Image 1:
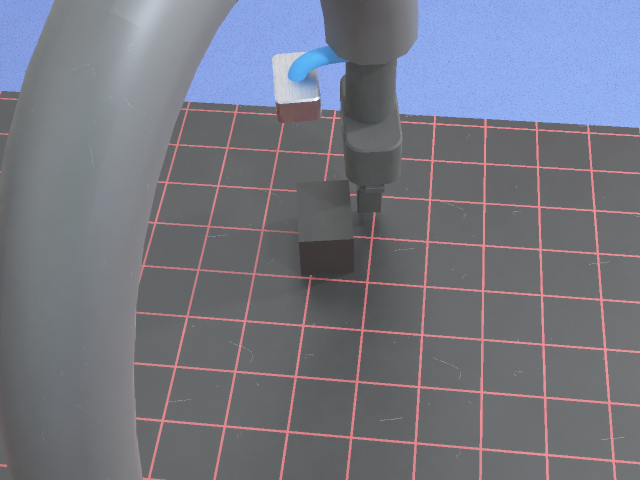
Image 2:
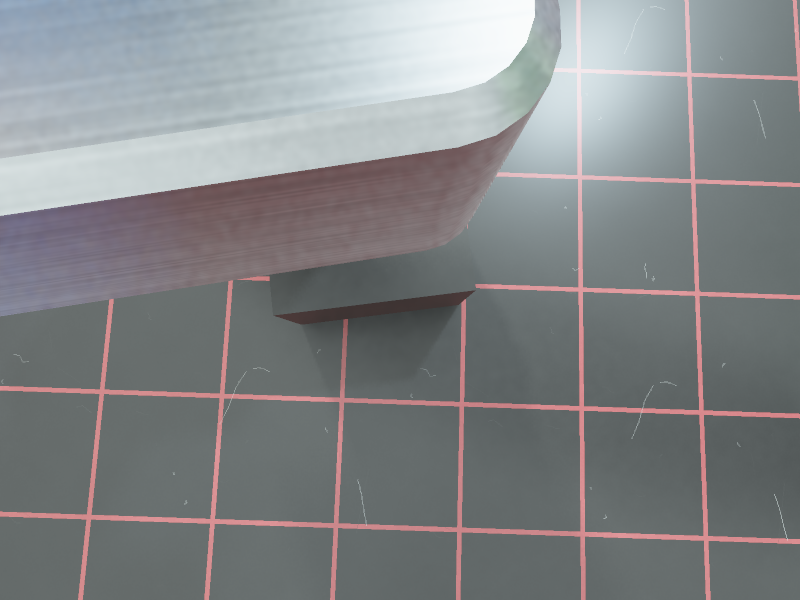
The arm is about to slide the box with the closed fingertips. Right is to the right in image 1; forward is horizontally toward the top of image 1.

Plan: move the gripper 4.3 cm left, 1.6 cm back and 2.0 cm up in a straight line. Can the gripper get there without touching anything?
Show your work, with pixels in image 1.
Path of the gripper's tip: (369, 205) to (321, 206)
Height above the table: 1.1 cm to 3.1 cm
After 0.9 cm, a finger hits the box at (349, 207).
Answer: No
